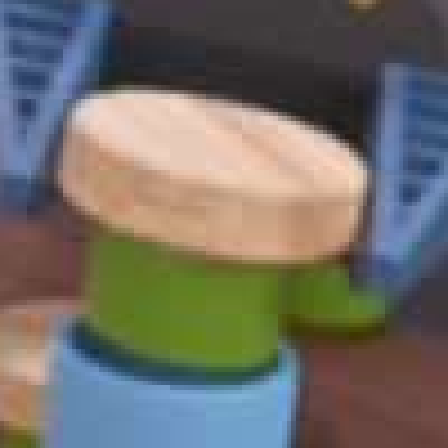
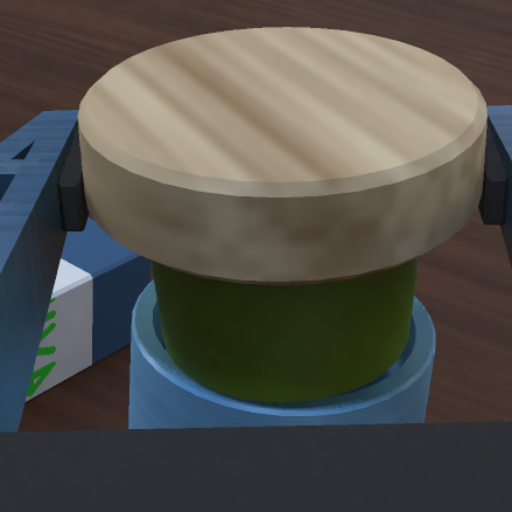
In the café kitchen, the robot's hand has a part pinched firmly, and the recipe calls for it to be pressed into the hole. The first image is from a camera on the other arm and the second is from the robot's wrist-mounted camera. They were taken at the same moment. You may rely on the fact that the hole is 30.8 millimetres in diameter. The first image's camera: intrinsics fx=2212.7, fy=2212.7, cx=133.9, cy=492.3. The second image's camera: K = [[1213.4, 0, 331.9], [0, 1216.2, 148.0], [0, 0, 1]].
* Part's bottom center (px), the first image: (178, 328)
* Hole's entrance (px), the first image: (175, 346)
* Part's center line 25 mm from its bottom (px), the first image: (214, 162)
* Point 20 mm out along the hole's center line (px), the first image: (191, 212)
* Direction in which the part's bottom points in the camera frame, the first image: [-0.19, 0.89, 0.41]
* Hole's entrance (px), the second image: (285, 318)
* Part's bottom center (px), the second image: (286, 326)
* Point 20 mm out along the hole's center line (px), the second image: (299, 164)
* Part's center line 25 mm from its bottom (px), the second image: (284, 125)
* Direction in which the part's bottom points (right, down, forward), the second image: [-0.01, 0.90, 0.43]
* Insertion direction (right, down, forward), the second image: [-0.09, 0.90, 0.42]
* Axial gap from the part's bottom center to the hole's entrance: 1 mm
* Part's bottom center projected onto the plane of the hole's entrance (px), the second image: (285, 336)
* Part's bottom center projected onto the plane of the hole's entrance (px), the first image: (177, 337)

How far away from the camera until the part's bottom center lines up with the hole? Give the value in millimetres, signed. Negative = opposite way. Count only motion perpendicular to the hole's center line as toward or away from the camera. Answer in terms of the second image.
4

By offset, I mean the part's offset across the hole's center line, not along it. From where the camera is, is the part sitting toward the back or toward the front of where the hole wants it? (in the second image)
front

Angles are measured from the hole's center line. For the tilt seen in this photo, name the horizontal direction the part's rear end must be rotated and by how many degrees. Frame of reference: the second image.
Right, 5°

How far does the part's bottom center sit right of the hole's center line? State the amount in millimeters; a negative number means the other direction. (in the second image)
0

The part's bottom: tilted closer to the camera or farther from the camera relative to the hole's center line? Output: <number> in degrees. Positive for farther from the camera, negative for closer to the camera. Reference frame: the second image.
1

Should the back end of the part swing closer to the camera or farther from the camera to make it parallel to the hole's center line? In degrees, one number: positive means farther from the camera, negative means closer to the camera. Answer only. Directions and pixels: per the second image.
1
